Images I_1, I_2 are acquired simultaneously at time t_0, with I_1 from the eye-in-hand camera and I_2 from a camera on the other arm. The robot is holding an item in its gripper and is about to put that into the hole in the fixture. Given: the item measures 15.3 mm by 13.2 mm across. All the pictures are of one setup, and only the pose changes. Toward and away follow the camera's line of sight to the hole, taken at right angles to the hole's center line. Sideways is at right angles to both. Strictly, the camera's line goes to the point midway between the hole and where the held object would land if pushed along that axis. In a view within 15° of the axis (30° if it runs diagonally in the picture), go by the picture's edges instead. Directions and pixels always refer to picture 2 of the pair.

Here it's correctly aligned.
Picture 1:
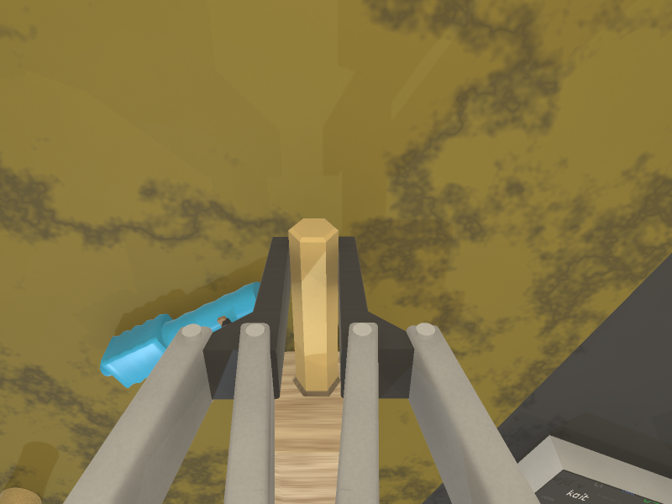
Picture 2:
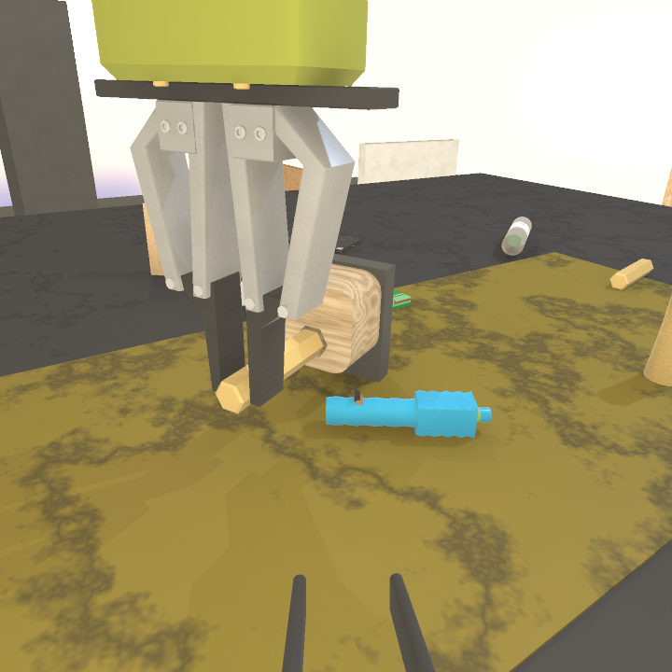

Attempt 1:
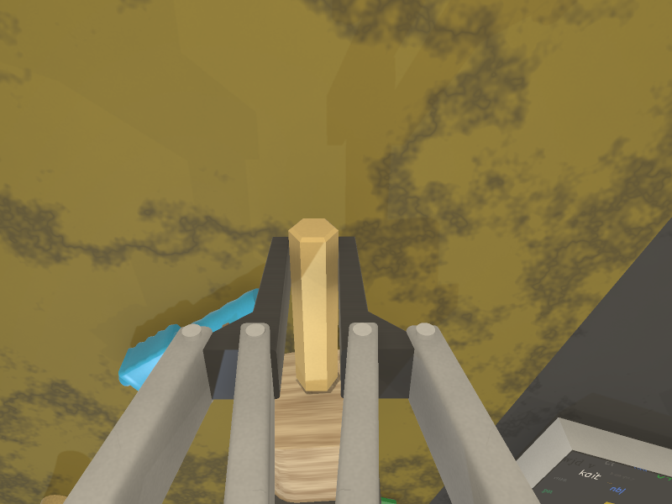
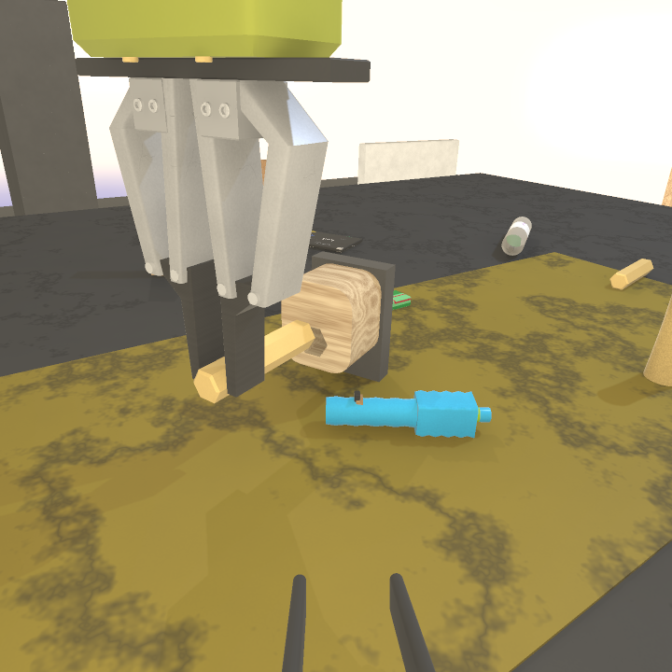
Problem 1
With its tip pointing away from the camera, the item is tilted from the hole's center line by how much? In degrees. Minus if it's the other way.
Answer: -4
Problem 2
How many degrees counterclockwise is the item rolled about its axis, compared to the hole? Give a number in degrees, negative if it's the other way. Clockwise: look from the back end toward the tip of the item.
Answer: 0
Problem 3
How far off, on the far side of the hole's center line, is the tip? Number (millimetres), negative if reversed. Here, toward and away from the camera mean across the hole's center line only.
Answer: -4.8
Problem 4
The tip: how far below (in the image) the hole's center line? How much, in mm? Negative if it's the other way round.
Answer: -5.7
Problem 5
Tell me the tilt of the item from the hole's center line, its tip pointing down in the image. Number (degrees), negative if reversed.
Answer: 3
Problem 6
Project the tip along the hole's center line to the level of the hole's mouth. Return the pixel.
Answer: (311, 328)

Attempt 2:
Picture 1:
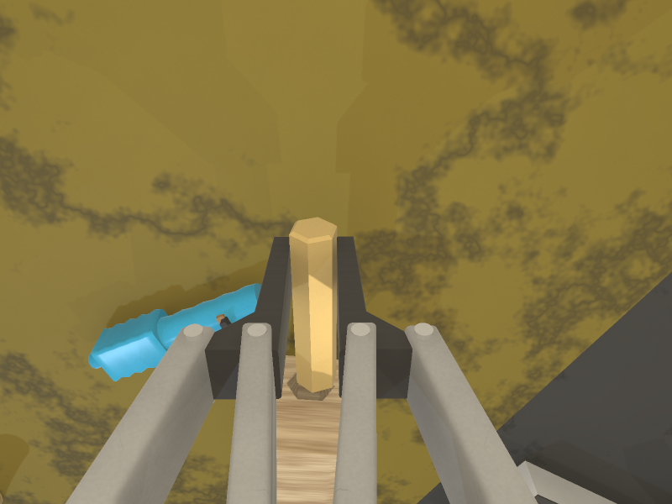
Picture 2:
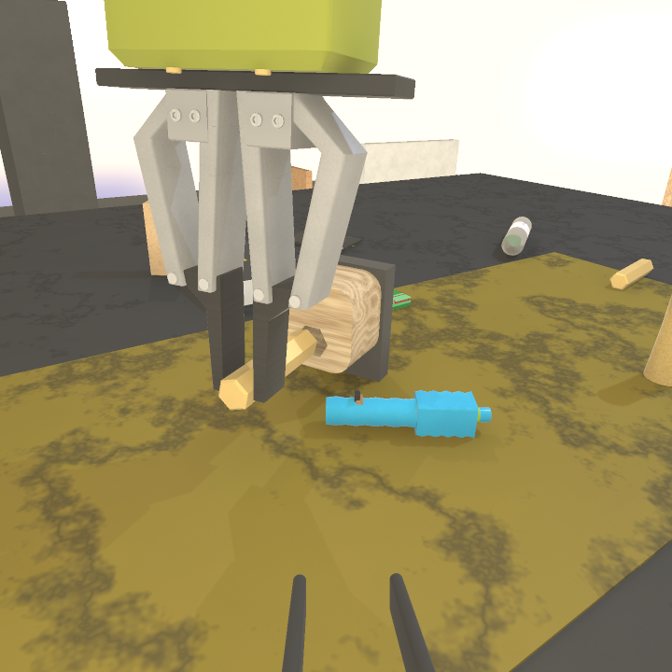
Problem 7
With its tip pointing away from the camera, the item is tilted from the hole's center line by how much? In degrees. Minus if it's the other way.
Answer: 6
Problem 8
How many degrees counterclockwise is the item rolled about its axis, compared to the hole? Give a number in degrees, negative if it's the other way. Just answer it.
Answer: 19
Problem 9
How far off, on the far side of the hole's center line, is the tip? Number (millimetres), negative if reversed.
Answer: 1.2
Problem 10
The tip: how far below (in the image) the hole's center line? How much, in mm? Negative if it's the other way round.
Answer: -1.9
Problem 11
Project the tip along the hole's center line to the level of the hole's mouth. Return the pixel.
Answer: (308, 339)

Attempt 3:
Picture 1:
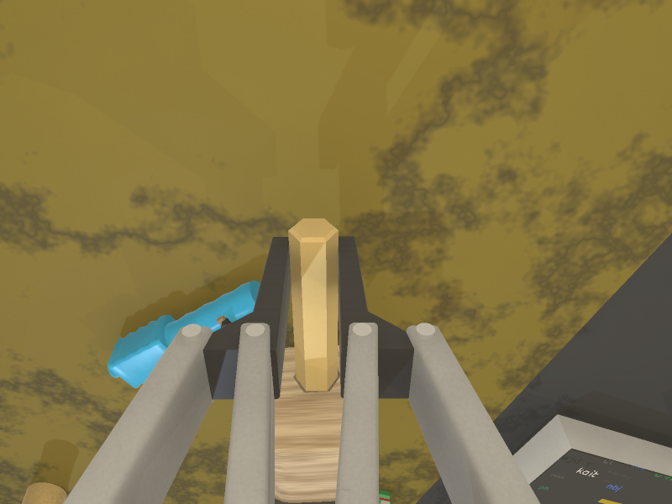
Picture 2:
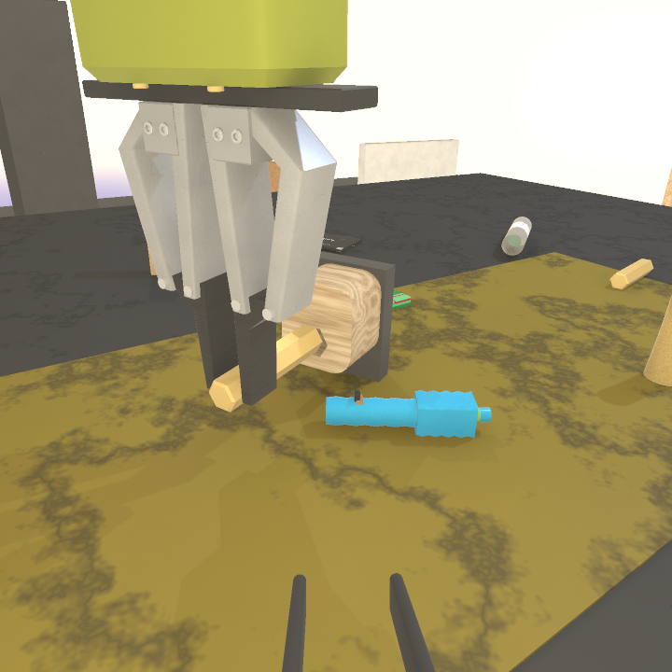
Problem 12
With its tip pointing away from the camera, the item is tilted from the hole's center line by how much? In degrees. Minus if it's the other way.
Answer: -4
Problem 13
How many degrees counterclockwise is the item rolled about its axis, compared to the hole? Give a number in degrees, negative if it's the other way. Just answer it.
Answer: 0
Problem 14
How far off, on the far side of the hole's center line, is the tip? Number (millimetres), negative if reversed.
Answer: -1.8
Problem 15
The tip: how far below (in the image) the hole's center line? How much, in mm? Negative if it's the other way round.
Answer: -1.9
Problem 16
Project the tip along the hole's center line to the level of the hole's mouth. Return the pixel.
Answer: (311, 336)
